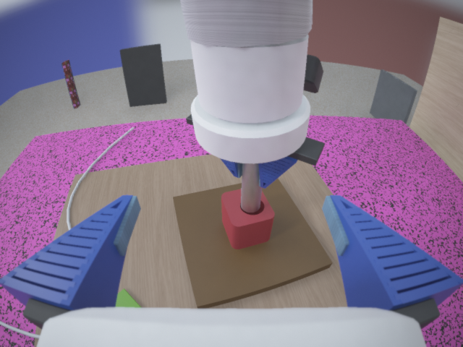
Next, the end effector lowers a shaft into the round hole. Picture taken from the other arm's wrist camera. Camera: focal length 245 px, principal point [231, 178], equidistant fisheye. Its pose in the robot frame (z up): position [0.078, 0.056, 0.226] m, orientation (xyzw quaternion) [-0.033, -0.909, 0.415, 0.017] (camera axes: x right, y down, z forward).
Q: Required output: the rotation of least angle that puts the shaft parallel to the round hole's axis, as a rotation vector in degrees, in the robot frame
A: [0, 0, 0]
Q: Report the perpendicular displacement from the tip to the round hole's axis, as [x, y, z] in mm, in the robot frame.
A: [-2.0, -0.2, 0.0]
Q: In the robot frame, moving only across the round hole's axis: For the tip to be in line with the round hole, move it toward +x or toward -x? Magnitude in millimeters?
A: 2.0 mm -x
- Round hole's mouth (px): [252, 205]
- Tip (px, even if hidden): [250, 205]
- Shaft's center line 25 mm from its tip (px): [251, 187]
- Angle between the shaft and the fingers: 7 deg
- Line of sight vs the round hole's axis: 43 deg
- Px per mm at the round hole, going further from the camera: 0.7
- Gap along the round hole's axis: 0.2 mm
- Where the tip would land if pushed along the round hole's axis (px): [250, 206]
